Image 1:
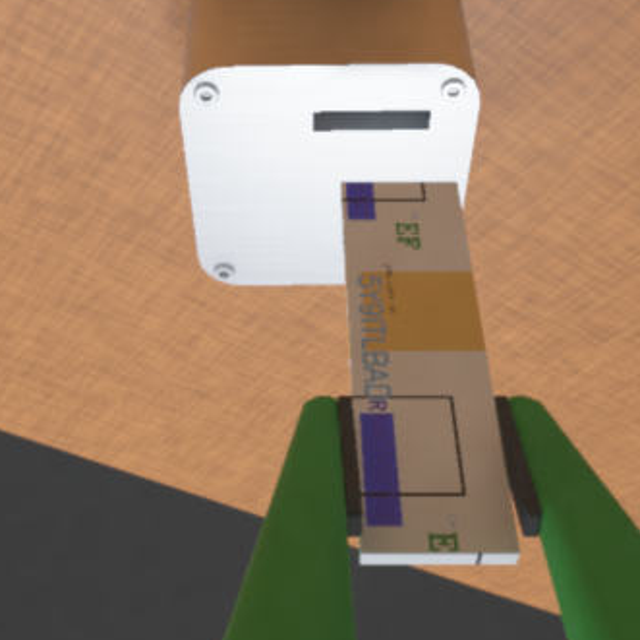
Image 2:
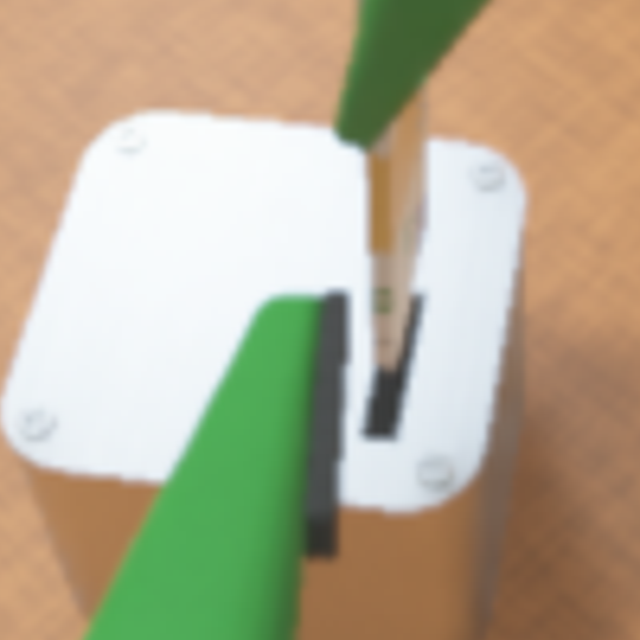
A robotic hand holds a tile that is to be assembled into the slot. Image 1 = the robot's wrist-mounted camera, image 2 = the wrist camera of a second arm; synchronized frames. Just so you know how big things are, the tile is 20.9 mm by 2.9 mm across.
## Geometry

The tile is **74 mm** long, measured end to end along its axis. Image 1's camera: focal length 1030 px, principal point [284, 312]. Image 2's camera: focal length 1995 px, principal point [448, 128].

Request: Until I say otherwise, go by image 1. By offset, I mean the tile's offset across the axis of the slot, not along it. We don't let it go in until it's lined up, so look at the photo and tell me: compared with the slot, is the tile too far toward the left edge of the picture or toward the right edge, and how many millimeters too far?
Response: Toward the right edge, 4 mm

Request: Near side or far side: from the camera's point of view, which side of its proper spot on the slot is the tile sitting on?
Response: Near side

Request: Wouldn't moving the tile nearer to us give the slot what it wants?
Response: No

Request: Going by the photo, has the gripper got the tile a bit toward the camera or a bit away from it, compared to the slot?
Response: A bit toward the camera, 2 mm.

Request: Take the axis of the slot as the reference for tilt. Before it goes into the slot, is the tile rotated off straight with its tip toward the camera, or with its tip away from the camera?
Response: It's rotated with its tip away from the camera.

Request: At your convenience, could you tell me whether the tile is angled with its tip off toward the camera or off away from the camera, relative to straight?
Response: Away

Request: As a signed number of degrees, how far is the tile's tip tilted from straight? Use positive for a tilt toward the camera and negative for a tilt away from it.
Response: -2°
